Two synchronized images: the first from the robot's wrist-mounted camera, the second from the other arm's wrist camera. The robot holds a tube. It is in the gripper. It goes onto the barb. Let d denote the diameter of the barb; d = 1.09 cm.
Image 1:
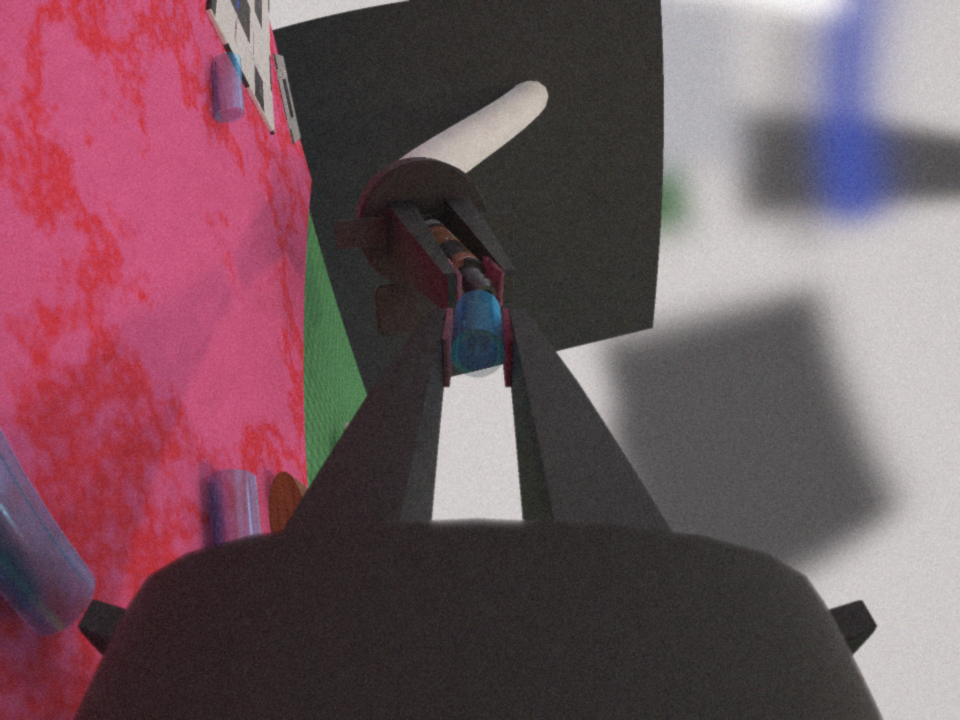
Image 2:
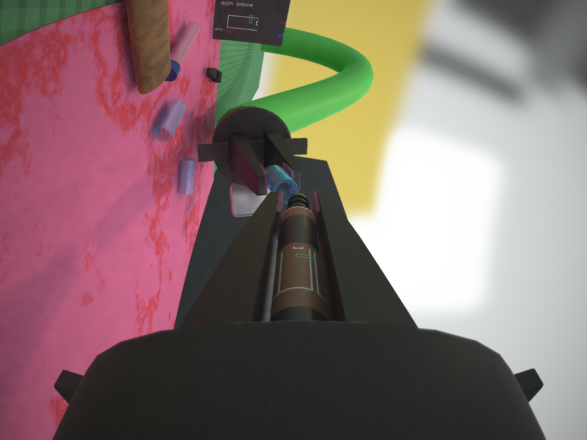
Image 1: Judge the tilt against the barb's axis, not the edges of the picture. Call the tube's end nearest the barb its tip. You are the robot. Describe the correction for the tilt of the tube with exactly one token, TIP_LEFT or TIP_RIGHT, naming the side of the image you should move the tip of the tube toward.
TIP_LEFT

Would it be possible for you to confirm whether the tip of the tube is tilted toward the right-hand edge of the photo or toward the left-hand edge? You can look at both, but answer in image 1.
It is tilted toward the right-hand edge.

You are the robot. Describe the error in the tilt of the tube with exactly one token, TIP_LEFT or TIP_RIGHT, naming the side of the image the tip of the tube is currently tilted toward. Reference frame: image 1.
TIP_RIGHT

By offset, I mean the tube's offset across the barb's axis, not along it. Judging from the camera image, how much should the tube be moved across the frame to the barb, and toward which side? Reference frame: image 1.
7 mm toward the right

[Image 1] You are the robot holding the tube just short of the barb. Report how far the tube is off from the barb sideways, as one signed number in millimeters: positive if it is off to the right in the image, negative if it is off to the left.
-7 mm

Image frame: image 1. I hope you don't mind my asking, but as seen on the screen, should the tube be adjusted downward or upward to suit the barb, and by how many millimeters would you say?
Downward, 1 mm

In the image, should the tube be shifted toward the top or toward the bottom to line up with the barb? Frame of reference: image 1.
Toward the bottom
